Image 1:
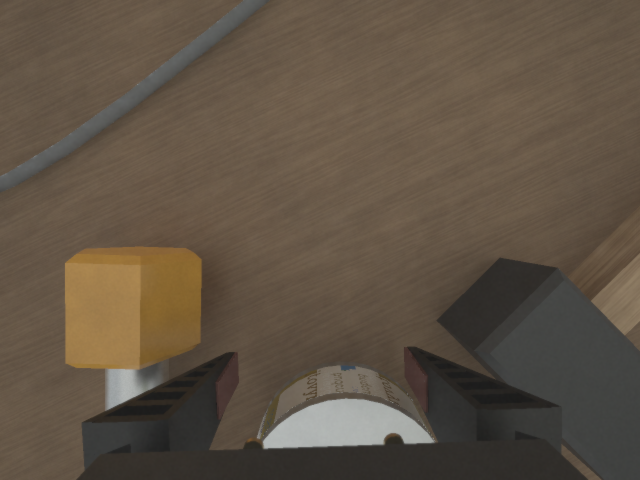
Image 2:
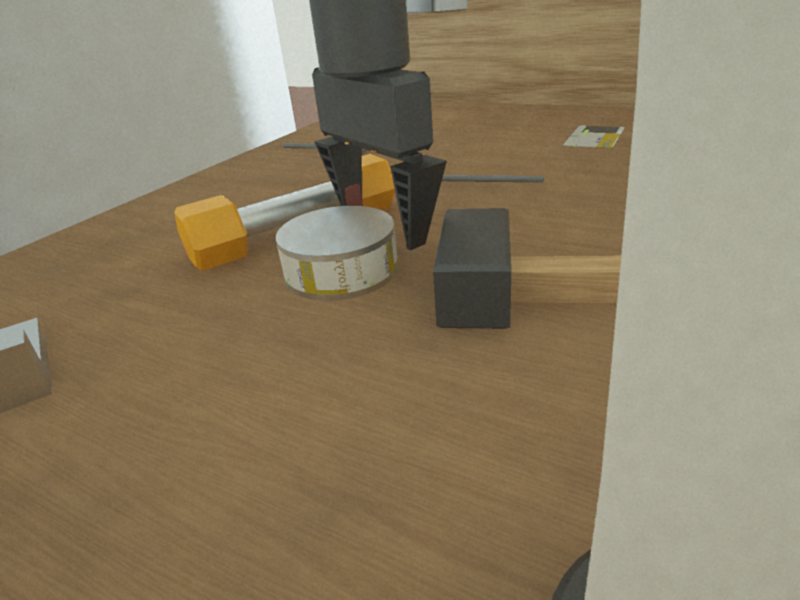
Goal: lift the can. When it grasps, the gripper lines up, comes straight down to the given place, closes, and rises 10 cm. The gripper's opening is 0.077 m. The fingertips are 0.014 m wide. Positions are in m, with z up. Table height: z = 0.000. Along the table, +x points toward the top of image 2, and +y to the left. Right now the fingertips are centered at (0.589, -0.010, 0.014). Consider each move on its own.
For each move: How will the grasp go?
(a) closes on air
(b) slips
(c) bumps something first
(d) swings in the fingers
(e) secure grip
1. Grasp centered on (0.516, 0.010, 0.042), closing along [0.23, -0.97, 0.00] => a
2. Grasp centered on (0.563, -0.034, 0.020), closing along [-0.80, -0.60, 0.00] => c
